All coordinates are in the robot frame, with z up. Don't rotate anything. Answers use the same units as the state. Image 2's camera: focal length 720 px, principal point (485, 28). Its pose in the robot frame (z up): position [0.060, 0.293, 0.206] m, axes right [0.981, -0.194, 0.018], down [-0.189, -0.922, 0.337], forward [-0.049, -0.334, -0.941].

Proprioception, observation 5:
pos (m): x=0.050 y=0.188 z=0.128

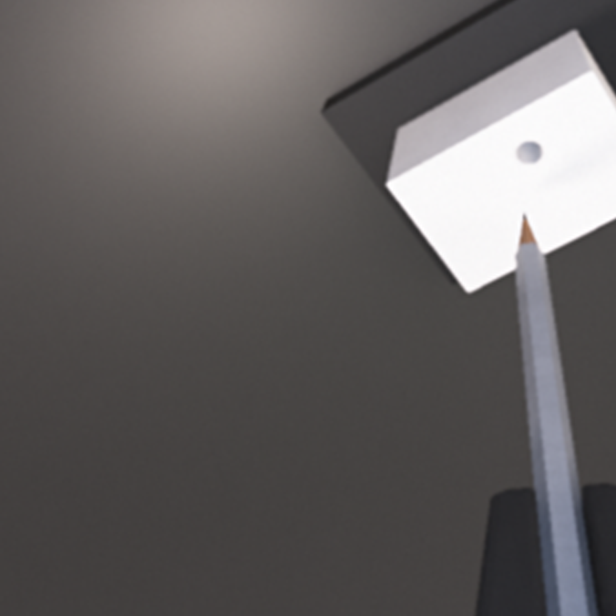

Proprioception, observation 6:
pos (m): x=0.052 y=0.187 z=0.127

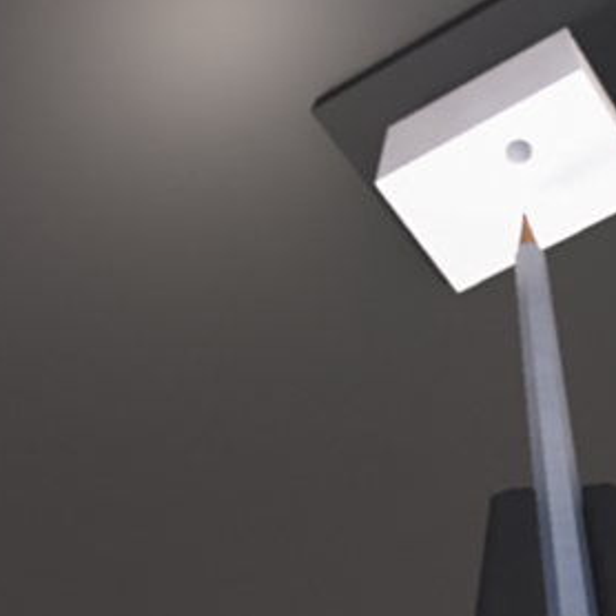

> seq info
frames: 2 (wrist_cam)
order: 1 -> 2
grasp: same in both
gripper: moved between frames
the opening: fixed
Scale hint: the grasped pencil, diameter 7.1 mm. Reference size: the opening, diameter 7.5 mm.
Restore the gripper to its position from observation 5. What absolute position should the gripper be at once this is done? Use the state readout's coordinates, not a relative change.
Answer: x=0.050 y=0.188 z=0.128
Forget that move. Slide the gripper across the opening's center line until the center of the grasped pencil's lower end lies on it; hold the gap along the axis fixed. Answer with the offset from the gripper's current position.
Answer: x=0.002 y=0.013 z=0.000
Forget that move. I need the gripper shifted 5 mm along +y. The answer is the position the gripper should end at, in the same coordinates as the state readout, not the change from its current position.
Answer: x=0.052 y=0.192 z=0.127
